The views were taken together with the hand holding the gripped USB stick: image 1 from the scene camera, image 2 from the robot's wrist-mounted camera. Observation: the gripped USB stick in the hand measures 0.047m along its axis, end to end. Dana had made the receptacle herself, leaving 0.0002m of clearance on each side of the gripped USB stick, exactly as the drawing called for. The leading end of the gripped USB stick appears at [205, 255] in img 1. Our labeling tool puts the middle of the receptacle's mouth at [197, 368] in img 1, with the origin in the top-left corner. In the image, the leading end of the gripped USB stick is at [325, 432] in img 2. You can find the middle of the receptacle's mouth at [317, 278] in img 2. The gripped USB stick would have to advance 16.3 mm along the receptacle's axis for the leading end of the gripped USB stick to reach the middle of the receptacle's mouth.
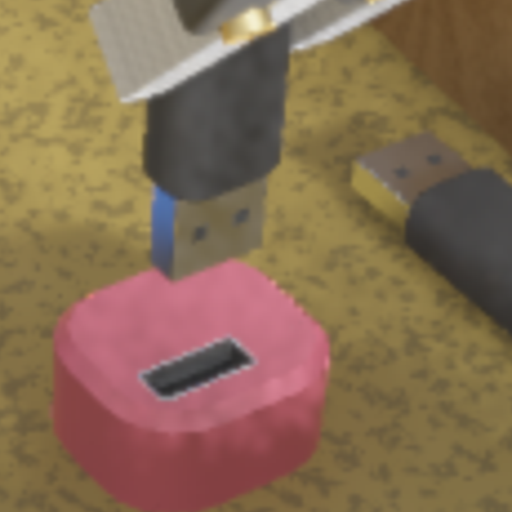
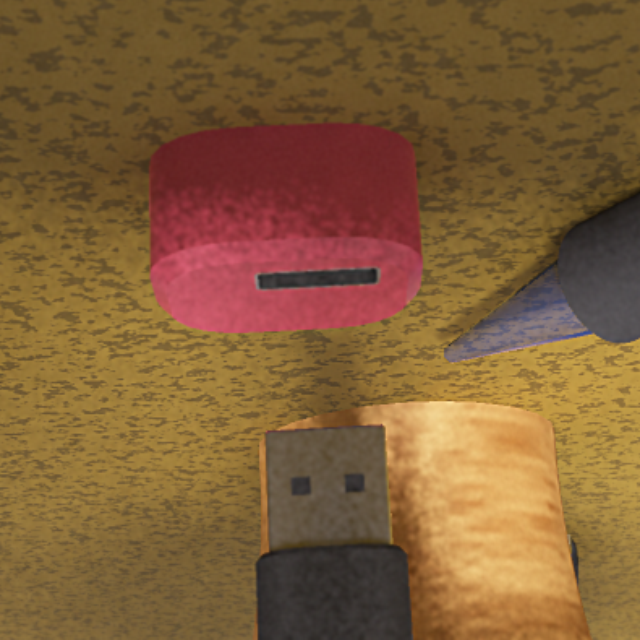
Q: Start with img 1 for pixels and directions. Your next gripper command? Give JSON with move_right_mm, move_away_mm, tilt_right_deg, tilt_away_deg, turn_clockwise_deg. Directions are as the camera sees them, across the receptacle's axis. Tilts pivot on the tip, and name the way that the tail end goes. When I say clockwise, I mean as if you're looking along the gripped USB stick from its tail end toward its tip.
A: {"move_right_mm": -0.1, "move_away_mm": 0.1, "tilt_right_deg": 0, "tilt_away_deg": 0, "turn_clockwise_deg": 0}

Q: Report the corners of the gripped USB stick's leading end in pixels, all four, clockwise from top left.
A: [148, 263], [239, 226], [263, 248], [171, 285]

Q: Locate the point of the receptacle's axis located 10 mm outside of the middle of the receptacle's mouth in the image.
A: [202, 300]

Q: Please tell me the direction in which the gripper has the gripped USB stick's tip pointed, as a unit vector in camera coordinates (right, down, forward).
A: [-0.01, 0.71, 0.70]

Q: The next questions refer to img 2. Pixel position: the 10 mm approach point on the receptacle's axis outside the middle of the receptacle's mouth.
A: [322, 371]

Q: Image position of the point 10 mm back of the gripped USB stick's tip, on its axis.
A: [330, 533]

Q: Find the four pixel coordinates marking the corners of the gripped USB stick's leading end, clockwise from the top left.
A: [264, 430], [385, 423], [384, 434], [266, 441]

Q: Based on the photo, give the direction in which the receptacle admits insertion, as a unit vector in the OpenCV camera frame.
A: [-0.06, -0.90, 0.44]

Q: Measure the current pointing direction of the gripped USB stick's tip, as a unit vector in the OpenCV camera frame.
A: [-0.06, -0.90, 0.44]

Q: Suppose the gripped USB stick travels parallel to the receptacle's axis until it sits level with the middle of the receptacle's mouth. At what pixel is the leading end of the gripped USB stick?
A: [317, 278]

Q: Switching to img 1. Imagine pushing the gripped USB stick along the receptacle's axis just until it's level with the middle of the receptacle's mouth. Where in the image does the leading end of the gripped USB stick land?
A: [198, 369]

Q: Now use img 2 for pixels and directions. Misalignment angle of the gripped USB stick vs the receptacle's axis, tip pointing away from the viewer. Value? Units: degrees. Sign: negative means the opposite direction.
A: 0
